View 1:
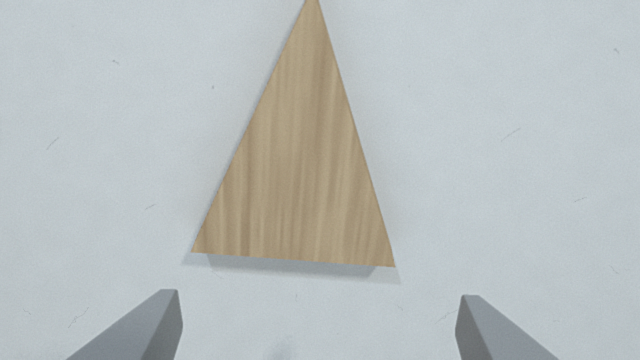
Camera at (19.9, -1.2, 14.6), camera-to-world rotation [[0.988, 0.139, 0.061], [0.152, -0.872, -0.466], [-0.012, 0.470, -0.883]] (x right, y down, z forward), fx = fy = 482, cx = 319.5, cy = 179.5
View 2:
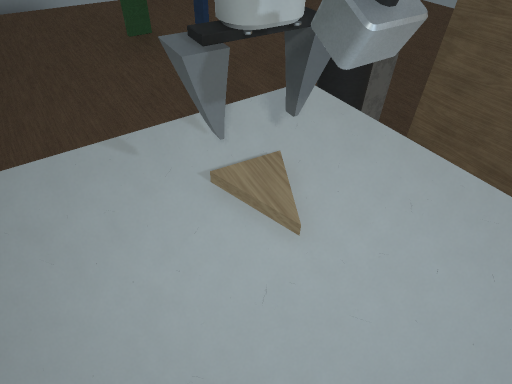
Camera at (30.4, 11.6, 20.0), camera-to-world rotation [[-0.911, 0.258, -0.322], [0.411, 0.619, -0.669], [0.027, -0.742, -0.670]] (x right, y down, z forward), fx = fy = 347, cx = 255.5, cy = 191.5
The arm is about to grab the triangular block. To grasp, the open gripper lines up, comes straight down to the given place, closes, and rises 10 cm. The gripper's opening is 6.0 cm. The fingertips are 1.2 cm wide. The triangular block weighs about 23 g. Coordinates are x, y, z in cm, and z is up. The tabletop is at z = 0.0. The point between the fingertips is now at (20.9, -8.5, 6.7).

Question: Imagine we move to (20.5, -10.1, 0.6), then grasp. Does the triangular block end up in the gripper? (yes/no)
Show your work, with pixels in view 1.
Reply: Open fingertips: (214, 216) and (388, 220)
Their height above the table: 0.6 cm
Way in: a finger hits the triangular block at (204, 221).
Answer: no

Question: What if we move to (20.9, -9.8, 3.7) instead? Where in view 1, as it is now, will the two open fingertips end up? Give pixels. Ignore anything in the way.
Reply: (207, 268) and (419, 272)

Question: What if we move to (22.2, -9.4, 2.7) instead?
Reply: (258, 241) and (458, 245)

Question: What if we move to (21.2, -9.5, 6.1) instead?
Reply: (199, 323) and (450, 328)
